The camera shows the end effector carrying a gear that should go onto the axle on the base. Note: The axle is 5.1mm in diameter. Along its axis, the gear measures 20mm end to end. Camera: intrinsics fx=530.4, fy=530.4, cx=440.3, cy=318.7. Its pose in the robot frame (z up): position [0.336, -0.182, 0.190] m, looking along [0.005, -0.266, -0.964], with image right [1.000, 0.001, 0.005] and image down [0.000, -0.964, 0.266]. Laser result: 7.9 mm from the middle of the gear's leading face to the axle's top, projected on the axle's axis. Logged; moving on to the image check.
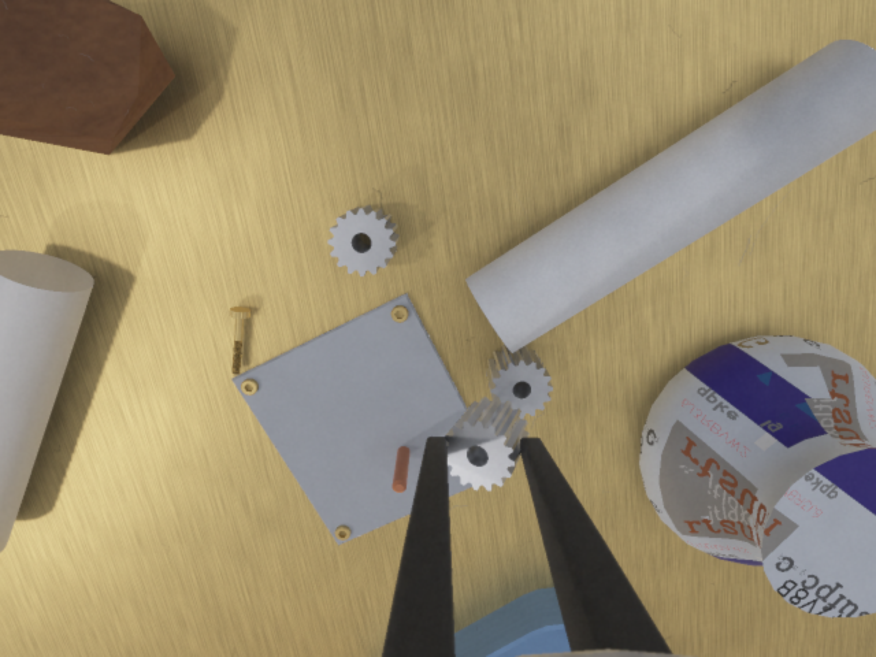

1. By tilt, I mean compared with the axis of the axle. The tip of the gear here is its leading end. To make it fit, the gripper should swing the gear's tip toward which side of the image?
Left
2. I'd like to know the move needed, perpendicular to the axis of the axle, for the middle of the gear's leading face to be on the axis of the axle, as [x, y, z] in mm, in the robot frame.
[-31.8, -27.0, 0.0]
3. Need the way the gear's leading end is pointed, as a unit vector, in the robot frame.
[0.35, -0.03, -0.93]
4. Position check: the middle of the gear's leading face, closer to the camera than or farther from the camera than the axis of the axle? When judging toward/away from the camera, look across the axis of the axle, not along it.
closer
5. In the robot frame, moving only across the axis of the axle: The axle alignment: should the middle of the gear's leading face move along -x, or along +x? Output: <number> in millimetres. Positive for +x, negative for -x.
-31.8
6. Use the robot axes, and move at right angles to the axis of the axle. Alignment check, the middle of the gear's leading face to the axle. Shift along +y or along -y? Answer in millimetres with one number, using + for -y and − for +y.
27.0
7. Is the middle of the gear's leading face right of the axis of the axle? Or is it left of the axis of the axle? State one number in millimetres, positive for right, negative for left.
32.5
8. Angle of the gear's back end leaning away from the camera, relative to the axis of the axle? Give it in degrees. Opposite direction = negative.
-3
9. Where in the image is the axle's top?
(399, 488)
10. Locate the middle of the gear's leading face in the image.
(495, 427)
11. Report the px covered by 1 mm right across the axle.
2.9
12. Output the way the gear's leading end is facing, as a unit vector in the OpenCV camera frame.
[0.35, -0.22, 0.91]
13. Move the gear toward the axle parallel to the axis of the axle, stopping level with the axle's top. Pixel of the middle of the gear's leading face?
(492, 417)
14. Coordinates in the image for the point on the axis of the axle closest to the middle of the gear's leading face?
(397, 501)
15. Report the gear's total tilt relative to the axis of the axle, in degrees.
21 deg
